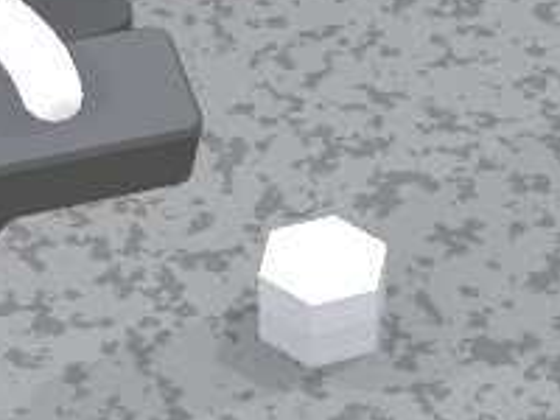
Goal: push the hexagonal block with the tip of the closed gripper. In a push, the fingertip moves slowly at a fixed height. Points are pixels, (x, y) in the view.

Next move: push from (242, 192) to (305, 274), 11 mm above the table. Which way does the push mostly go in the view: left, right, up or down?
down

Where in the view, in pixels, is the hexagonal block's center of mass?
(322, 291)

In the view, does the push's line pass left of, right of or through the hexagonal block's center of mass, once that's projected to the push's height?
Through it

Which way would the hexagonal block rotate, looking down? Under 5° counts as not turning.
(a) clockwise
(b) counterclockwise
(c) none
c
